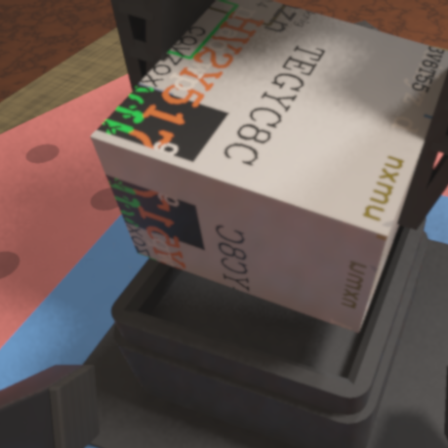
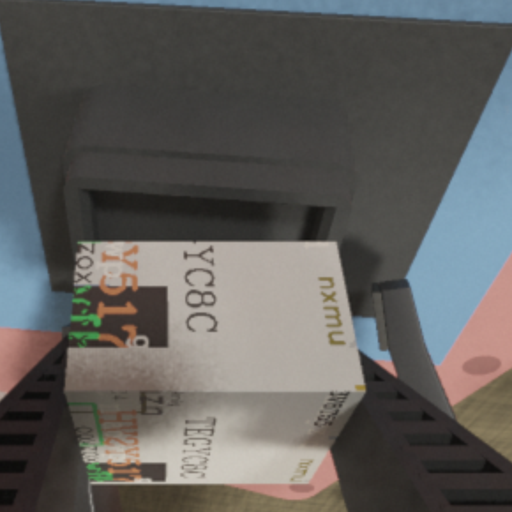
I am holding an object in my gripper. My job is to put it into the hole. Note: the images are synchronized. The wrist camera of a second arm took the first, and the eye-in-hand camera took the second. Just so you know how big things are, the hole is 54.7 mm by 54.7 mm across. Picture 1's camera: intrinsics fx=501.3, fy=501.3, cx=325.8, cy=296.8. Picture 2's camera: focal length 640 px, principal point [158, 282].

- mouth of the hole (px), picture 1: [282, 257]
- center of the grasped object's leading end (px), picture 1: [290, 208]
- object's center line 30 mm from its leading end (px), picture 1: [293, 107]
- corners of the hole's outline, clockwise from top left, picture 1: [234, 173], [407, 216], [348, 374], [134, 306]
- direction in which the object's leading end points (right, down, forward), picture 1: [-0.08, 0.52, 0.85]
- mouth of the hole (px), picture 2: [198, 280]
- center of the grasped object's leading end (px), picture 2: [200, 309]
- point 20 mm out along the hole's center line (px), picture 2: [193, 343]
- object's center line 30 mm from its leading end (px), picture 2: [205, 427]
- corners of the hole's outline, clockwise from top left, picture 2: [87, 195], [326, 212], [287, 348], [102, 332]
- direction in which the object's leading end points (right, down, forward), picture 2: [0.00, -0.82, 0.57]
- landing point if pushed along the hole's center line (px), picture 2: [203, 268]
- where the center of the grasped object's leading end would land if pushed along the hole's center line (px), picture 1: [292, 245]

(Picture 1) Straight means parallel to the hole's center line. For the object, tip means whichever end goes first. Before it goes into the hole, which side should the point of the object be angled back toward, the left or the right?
It should be angled back toward the right.

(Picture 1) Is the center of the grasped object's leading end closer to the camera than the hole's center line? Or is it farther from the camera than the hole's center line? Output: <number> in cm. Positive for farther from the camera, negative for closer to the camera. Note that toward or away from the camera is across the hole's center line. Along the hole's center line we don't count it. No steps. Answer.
0.43

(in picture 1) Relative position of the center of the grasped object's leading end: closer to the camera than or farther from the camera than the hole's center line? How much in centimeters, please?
farther, 0.43 cm

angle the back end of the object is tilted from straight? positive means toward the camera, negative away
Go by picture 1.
+7°

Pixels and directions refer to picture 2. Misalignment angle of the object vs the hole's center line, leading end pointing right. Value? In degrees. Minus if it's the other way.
-6

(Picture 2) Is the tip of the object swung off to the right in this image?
No.

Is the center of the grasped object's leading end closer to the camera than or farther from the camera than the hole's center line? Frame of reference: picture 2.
closer
